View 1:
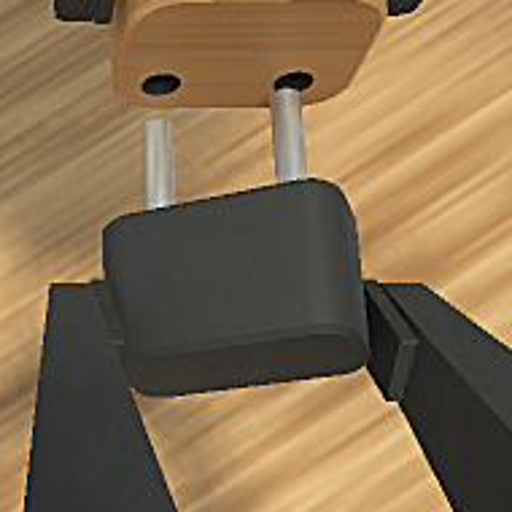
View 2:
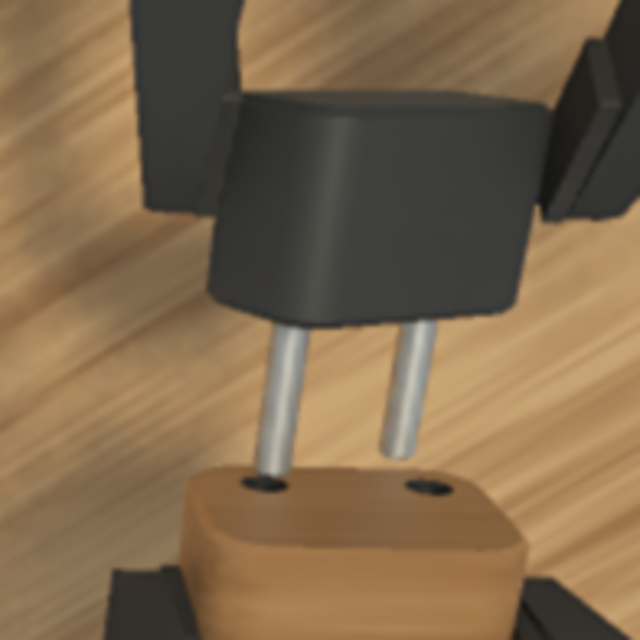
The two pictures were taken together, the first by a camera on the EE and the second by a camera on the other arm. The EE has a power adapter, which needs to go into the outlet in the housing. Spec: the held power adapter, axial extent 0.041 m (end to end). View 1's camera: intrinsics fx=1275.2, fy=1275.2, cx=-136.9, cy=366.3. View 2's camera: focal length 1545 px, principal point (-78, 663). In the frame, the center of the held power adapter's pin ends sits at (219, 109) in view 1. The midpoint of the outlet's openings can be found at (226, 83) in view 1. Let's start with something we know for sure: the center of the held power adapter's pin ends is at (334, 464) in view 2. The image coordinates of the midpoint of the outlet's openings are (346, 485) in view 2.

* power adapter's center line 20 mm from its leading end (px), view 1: (227, 230)
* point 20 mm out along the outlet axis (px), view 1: (239, 205)
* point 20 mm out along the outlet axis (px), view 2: (373, 313)
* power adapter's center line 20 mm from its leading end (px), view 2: (361, 294)
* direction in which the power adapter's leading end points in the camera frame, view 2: [-0.04, 0.91, 0.42]
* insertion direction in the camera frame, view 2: [-0.02, 0.89, 0.45]
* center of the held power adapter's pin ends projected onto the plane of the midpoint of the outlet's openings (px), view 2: (334, 468)
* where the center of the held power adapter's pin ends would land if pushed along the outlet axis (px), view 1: (219, 106)

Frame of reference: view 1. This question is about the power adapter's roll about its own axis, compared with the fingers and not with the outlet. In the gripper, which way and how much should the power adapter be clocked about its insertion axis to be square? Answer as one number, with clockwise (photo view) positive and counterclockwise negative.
29°

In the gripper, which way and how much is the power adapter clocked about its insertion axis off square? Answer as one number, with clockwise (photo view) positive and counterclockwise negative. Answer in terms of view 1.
-29°

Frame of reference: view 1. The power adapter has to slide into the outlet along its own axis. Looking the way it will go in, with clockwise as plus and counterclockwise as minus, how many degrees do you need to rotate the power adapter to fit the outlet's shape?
+27°

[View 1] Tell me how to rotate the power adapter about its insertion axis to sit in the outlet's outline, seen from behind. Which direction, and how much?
Clockwise, 27 degrees

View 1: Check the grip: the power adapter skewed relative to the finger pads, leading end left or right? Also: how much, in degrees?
1° right

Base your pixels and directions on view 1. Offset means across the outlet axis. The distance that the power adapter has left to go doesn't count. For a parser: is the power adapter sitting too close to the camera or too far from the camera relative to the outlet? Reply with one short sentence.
It is too far from the camera.

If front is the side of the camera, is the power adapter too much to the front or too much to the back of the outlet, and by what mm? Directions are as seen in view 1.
Too much to the back, 6 mm.

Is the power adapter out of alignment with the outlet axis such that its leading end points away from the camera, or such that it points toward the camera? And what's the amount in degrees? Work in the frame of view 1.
1° toward

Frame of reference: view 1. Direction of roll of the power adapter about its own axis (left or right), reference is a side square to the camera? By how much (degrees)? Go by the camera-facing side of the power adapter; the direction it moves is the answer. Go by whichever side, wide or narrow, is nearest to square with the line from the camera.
13° left
